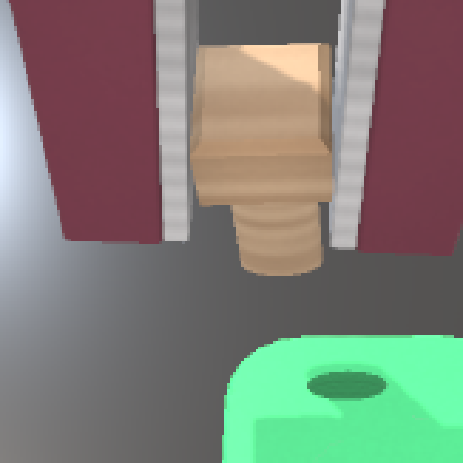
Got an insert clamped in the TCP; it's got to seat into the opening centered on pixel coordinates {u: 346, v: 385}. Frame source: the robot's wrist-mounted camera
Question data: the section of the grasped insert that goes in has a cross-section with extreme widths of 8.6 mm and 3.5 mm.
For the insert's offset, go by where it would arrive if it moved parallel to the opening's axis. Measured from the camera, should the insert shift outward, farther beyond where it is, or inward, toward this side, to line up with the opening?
Inward

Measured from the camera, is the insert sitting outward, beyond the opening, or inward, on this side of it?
Outward

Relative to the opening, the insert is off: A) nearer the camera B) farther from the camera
B

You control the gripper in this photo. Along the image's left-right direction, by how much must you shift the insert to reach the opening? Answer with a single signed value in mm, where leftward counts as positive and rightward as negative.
-6 mm

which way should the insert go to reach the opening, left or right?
right

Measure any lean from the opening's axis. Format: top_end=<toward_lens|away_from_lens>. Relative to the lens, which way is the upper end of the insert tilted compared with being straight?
top_end=toward_lens
